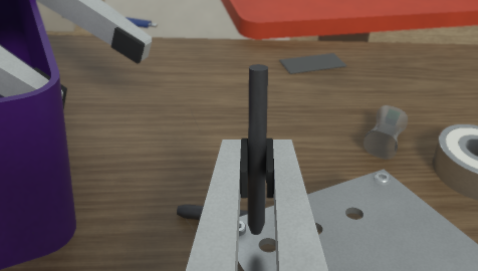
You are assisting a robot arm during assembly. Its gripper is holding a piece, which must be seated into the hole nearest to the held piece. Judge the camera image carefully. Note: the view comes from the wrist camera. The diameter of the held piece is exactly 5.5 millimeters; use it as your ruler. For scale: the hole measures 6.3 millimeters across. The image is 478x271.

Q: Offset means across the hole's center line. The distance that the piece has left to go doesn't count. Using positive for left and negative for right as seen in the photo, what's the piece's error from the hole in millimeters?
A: +4.1 mm
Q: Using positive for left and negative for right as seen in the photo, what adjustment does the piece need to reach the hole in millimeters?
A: -4.1 mm
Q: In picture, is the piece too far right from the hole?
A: No
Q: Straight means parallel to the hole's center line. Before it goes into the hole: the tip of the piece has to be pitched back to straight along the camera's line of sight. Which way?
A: Away from the lens
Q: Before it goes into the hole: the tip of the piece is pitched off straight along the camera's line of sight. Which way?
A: Toward the lens
